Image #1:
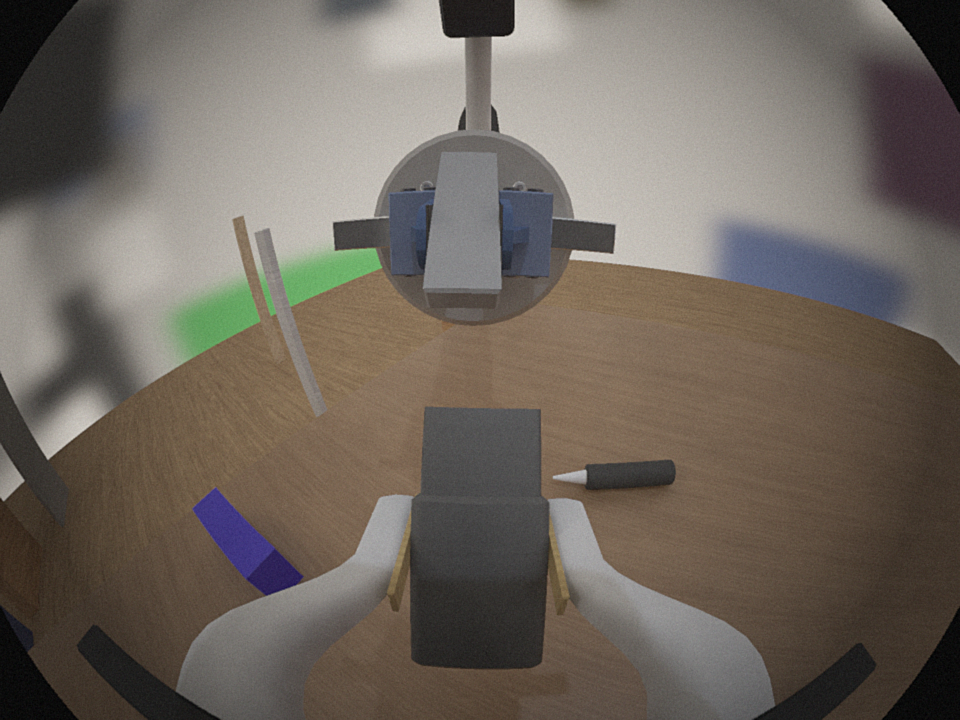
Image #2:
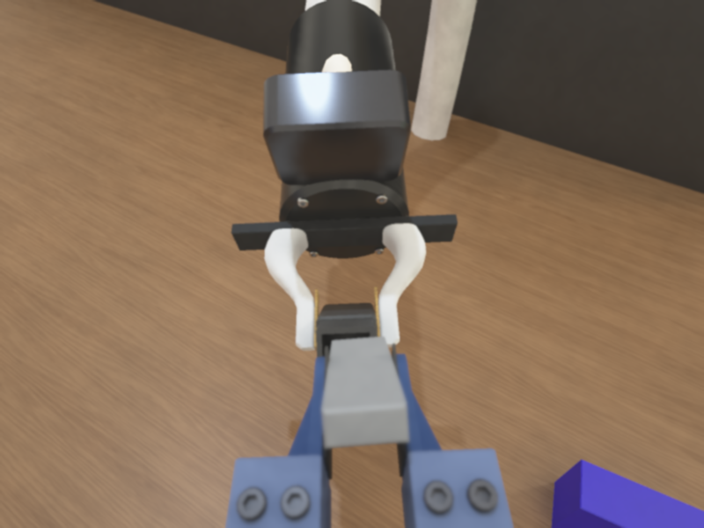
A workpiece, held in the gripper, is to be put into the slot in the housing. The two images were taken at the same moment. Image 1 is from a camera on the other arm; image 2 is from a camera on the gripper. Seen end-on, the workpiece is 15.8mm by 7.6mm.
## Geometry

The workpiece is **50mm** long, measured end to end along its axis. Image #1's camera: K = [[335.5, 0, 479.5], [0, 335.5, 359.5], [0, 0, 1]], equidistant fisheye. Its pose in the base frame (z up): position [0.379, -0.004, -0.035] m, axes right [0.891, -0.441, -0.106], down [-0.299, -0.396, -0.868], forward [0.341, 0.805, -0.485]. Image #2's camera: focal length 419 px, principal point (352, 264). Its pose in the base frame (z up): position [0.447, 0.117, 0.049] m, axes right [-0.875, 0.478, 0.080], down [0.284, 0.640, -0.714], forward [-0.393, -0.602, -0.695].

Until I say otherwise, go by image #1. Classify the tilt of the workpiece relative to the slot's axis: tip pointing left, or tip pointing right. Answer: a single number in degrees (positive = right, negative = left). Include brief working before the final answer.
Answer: Tip at (462, 300)
30 mm back along its center line: (466, 203)
If it were straight, that would be at (468, 200)
The difference has a component of 1.5 px left
At about 3.89 px/mm, that's 1.5 / 3.89 = 0.4 mm
Its back end leans asin(0.4 / 30) = 1° that way, so its tip points right
Answer: 1
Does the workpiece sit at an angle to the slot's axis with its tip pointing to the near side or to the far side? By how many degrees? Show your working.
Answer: Tip at (462, 300)
30 mm back along its center line: (466, 203)
If it were straight, that would be at (468, 200)
The difference has a component of 2.5 px to the far side
At about 2.71 px/mm, that's 2.5 / 2.71 = 0.9 mm
Its back end leans asin(0.9 / 30) = 2° that way, so its tip points to the near side
Answer: near side, 2°
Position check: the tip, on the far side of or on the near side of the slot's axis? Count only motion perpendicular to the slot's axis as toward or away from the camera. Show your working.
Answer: Image #1: tip at (462, 300), slot at (482, 414)
Image #2: tip at (359, 350), slot at (346, 345)
Let g be the gap along the axis, d the offset away from image #1's camera, and s the offset to the right in image #1
s ≈ -4.9 mm
In image #1 it looks 23.3 mm out along the axis: 0.98 g - 0.17 d - 0.01 s = 23.3
In image #2 it looks 0.9 mm out along the axis: 0.24 g + 0.96 d + 0.17 s = 0.9
Solving: g = 23.0 mm, d = -4.0 mm
Answer: near side
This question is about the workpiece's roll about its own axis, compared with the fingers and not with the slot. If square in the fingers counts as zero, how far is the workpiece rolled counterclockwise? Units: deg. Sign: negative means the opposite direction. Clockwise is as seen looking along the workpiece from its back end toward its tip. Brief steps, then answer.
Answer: Across its tip, its midline runs from (428, 300) to (496, 301)
Square in the fingers, that would run from (428, 301) to (496, 301)
So it's rolled about 2° counterclockwise
Answer: 2
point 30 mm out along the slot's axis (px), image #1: (485, 283)
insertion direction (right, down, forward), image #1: [-0.02, 0.94, -0.33]
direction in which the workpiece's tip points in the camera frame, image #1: [-0.01, 0.93, -0.36]
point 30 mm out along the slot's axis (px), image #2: (343, 371)
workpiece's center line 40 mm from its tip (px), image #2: (363, 405)
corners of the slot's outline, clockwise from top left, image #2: (321, 334), (369, 332), (370, 357), (322, 359)
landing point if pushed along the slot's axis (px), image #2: (358, 333)
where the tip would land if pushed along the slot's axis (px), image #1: (457, 409)
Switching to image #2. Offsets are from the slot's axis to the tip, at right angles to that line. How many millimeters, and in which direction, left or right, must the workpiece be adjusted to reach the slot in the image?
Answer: 4.5 mm, left
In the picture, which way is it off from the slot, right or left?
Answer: right
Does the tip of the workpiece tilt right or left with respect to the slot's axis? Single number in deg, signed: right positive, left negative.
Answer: -1
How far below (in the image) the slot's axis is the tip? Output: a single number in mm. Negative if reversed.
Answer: -4.4
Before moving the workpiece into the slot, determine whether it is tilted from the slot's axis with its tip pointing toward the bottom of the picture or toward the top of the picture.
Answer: up
